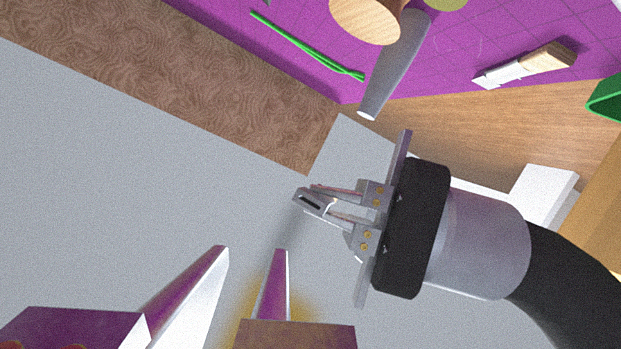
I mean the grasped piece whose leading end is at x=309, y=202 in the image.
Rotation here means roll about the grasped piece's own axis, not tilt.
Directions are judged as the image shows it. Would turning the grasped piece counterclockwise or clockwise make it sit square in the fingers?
counterclockwise

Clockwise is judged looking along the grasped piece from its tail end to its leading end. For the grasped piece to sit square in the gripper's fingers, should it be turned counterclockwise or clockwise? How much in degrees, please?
14 degrees clockwise

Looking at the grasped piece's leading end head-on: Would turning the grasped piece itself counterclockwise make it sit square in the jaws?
yes

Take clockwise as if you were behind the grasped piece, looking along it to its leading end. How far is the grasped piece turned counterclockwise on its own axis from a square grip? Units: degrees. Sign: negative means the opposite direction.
+14
